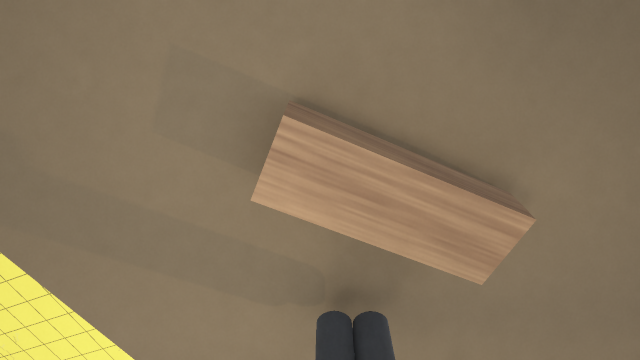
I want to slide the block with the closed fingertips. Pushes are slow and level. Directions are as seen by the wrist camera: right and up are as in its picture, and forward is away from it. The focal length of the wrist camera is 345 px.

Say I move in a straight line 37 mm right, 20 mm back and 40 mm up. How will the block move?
It slides, and turns counterclockwise by about 30° (seen from above).

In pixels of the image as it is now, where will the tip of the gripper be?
(468, 236)

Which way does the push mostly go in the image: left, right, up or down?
right

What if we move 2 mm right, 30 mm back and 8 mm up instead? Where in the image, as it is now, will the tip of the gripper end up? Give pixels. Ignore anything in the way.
(368, 343)

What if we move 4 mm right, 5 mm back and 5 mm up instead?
(362, 321)

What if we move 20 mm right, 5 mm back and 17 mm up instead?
(404, 289)

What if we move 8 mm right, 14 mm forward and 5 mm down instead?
(367, 327)
